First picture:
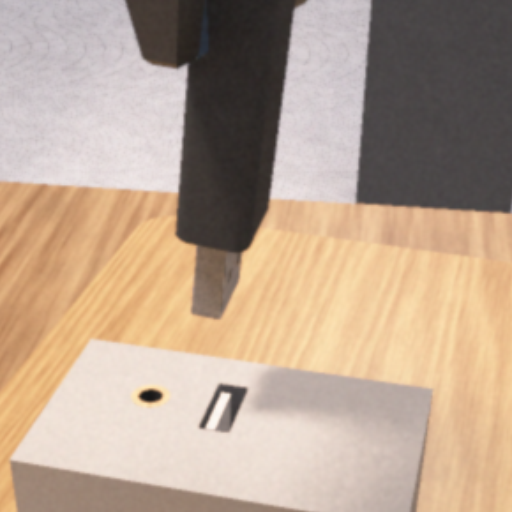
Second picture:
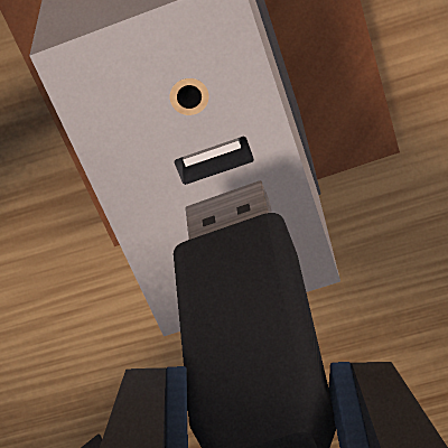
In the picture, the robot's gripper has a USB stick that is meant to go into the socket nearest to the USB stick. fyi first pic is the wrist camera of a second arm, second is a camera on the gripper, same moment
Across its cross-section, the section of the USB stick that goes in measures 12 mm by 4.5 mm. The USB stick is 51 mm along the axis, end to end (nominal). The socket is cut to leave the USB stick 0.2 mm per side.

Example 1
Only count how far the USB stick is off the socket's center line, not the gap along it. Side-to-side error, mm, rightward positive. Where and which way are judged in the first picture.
-1.3 mm
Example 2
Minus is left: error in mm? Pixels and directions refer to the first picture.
-1.3 mm
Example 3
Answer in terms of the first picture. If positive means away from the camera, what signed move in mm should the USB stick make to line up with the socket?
-2.2 mm
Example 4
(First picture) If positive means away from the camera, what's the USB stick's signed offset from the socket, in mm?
+2.2 mm
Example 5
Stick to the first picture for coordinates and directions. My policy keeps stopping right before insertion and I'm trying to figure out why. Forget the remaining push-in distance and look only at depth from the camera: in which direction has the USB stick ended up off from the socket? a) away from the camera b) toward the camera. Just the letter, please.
a
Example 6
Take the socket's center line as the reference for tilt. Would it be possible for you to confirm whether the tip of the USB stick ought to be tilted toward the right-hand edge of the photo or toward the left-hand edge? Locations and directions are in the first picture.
It ought to be tilted toward the right-hand edge.
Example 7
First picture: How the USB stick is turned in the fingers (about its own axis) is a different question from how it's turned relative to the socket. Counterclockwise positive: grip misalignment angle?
+19°
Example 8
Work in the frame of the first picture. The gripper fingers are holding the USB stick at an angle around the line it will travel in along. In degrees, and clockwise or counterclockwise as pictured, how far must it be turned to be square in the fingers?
19 degrees, clockwise
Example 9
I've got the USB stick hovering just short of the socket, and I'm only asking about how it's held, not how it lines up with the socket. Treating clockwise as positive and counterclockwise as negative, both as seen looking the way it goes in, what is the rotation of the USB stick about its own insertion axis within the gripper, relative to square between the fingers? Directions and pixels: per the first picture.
-19°
